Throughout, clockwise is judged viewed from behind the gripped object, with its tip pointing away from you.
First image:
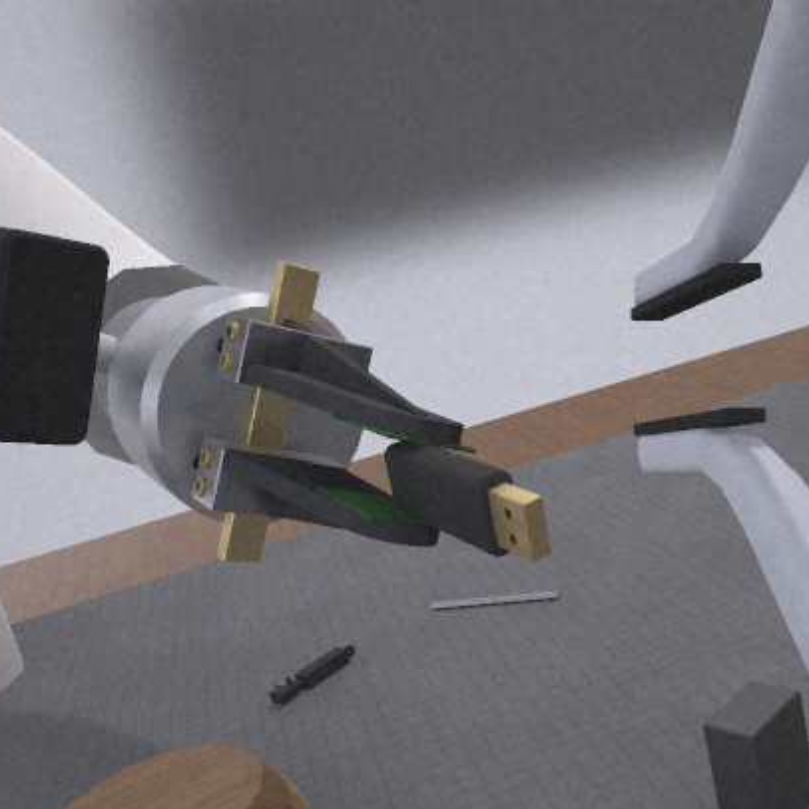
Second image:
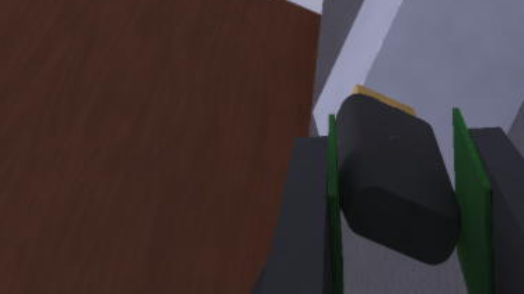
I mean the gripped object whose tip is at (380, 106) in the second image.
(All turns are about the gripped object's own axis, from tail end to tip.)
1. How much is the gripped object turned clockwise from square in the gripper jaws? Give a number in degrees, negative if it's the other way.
28

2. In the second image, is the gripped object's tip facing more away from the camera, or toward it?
Away
